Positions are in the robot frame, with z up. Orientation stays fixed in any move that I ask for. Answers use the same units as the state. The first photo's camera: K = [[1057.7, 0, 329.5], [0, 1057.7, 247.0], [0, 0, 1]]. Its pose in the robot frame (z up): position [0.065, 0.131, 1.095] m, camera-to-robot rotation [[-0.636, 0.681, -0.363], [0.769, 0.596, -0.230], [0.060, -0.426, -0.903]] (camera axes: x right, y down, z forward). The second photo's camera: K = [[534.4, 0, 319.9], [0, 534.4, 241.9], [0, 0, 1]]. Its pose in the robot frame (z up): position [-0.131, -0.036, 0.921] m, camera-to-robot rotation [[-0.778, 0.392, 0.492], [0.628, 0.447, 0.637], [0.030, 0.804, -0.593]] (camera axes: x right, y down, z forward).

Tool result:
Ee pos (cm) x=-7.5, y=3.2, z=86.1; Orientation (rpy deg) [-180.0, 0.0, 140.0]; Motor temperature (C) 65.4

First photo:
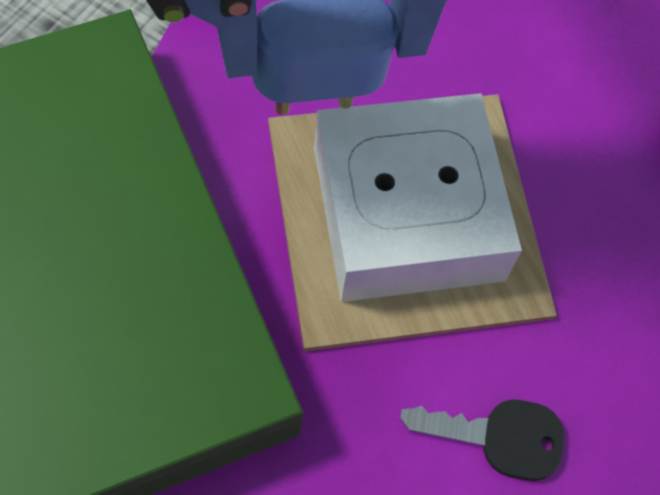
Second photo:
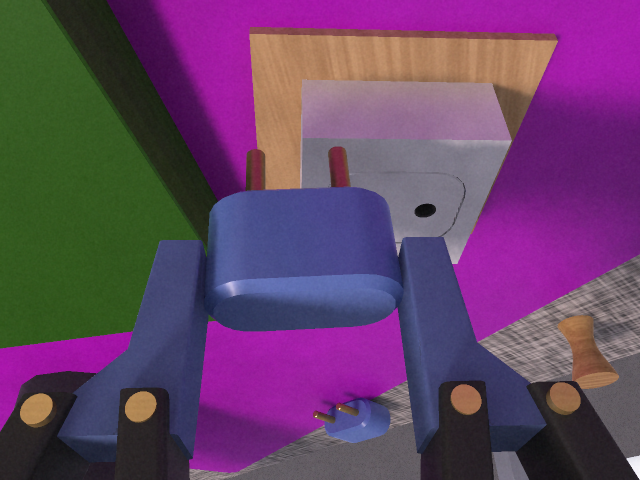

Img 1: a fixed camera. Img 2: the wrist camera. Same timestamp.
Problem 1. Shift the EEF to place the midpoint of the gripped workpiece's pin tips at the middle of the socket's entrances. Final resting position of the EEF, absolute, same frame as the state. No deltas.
x=-7.8, y=6.9, z=85.7
